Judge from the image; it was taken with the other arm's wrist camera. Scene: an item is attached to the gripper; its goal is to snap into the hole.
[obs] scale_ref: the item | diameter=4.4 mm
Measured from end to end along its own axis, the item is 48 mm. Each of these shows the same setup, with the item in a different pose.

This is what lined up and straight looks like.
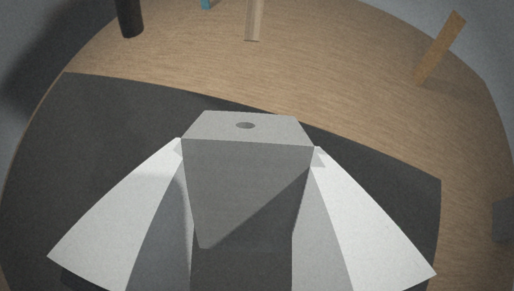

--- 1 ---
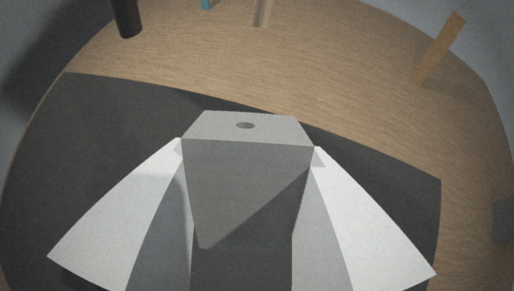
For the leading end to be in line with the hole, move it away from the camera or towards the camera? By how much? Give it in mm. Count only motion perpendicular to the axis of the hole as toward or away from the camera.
Away, 2.4 mm
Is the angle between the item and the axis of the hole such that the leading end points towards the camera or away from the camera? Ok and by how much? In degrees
Away, 15°
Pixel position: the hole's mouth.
[245, 125]
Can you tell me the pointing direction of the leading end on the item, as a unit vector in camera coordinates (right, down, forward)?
[-0.16, 0.71, 0.68]
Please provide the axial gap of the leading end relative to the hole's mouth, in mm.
26.9 mm
